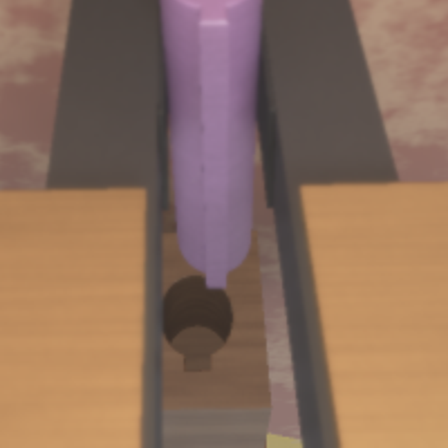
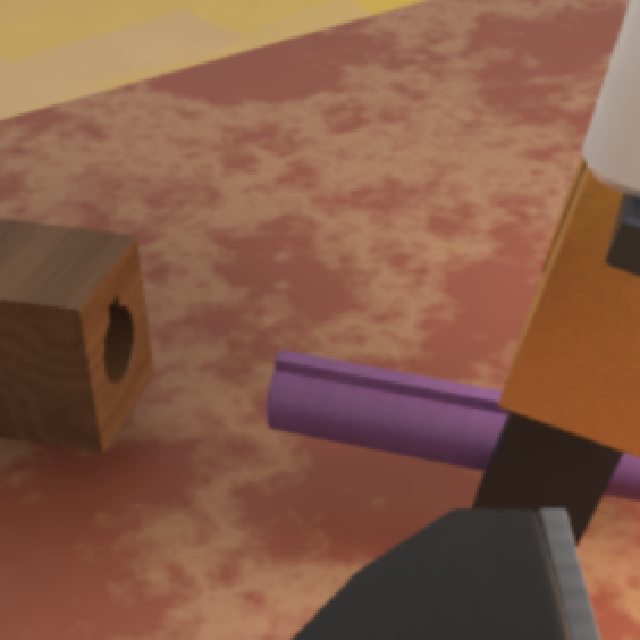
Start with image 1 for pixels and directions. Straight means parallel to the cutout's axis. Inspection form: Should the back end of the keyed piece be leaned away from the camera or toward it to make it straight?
The back end should be leaned 3° toward the camera.
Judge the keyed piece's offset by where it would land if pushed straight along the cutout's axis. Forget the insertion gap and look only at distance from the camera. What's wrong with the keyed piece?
Too far from the camera.
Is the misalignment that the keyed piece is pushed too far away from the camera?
Yes
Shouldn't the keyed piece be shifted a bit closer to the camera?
Yes
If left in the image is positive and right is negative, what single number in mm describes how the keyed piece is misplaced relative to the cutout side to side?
-3 mm
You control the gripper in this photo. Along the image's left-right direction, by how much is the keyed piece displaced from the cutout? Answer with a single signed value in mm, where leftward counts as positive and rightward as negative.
-3 mm
